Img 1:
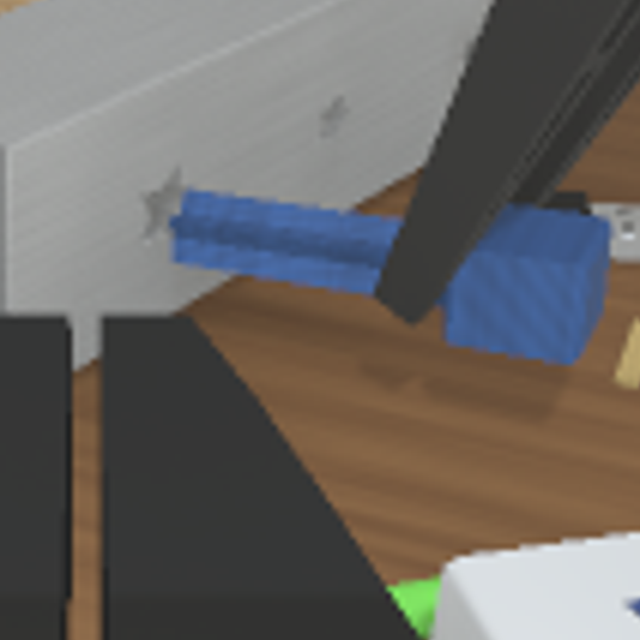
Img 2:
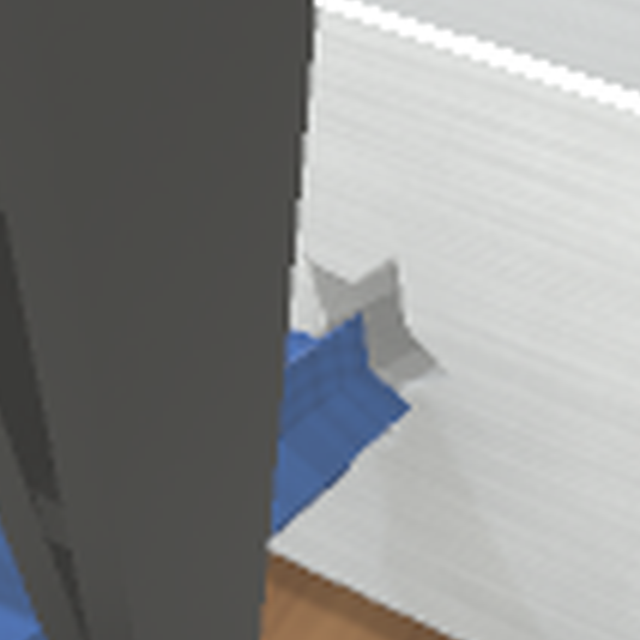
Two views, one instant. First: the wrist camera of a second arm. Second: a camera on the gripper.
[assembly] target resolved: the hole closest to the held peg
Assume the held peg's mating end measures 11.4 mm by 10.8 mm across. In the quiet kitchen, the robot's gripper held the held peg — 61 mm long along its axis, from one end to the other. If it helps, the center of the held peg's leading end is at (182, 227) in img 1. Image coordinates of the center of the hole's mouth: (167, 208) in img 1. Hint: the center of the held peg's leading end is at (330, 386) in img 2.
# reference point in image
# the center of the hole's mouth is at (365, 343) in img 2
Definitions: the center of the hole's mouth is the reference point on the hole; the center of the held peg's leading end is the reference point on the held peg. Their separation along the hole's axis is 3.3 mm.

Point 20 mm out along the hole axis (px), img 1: (273, 253)
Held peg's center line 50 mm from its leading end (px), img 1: (513, 279)
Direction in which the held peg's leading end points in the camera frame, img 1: [-0.89, -0.20, 0.41]
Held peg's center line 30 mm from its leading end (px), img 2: (108, 561)
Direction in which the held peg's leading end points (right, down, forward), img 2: [0.34, -0.48, 0.81]
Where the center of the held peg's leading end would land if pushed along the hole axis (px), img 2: (362, 369)
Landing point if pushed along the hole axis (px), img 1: (165, 220)

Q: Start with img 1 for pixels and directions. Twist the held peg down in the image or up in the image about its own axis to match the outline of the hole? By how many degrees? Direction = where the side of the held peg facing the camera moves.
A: 0°

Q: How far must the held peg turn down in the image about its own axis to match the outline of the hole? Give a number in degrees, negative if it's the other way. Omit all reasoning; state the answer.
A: 0

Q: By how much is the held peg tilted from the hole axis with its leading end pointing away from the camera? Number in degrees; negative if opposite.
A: -10

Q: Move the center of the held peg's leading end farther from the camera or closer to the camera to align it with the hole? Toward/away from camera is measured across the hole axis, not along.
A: Closer

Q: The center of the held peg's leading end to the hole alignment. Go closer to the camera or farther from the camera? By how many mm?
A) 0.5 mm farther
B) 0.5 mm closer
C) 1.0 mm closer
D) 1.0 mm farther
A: C

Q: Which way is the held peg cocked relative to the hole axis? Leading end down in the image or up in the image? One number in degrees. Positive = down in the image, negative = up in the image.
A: 13

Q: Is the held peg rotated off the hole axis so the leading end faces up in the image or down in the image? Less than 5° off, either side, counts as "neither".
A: Down

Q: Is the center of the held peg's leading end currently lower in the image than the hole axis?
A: Yes

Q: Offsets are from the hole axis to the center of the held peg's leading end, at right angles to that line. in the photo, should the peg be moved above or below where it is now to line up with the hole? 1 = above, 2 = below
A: 1

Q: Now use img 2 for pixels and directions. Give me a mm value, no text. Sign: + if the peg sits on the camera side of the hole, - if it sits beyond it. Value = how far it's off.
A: -1.4

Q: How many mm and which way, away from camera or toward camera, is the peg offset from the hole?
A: 1.4 mm away from the camera.
